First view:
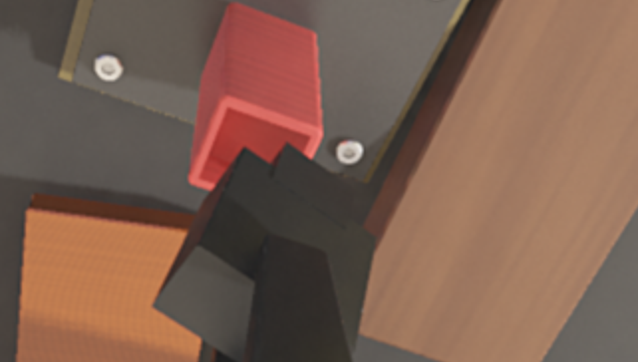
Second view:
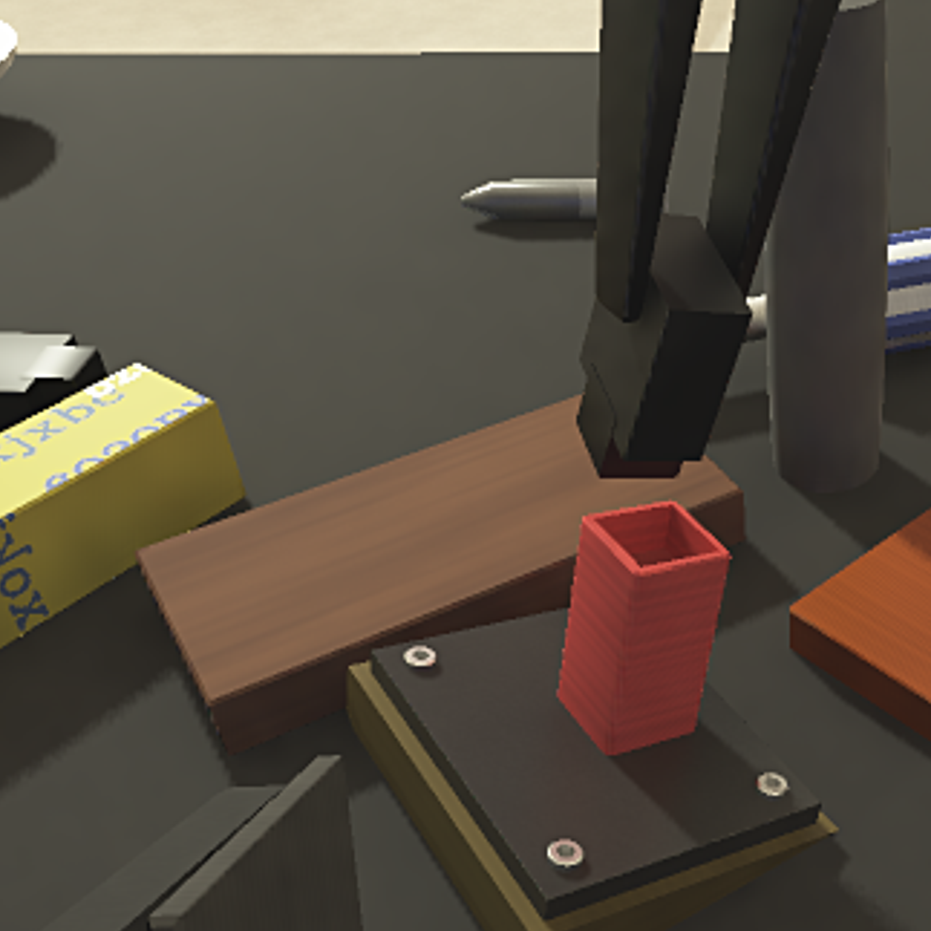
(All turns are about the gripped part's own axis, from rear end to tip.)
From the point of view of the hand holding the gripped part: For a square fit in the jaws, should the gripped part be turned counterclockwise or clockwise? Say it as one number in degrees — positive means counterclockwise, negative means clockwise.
11.6
